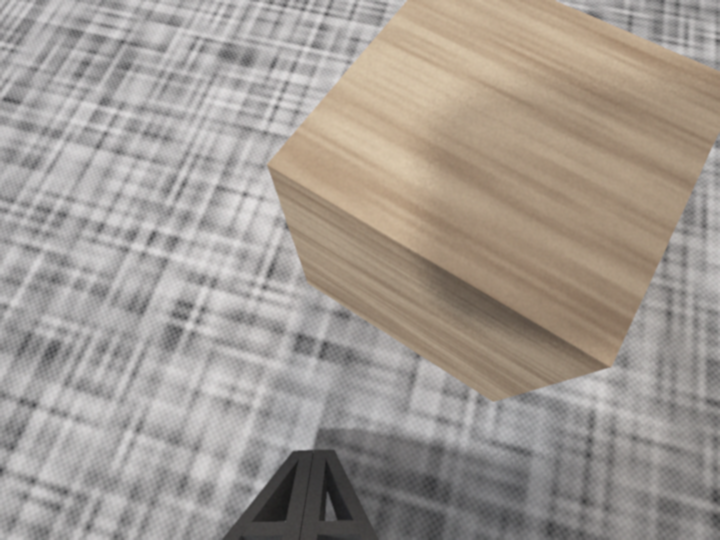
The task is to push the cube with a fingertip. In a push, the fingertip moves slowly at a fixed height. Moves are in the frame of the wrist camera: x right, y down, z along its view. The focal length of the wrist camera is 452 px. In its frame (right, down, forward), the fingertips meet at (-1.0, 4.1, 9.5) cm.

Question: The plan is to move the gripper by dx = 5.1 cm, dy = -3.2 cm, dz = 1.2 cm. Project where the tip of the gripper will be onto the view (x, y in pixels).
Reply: (532, 306)

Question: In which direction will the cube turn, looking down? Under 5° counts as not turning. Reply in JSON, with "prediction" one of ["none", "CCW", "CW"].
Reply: {"prediction": "CCW"}
